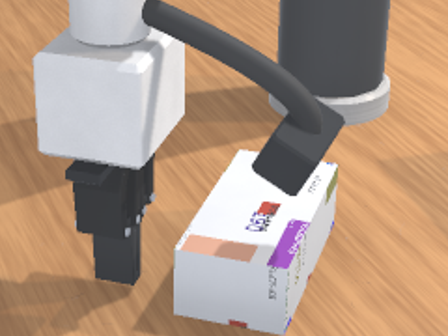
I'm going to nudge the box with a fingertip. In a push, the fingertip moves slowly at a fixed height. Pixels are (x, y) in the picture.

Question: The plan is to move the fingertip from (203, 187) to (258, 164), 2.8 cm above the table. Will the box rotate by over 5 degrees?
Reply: Yes.
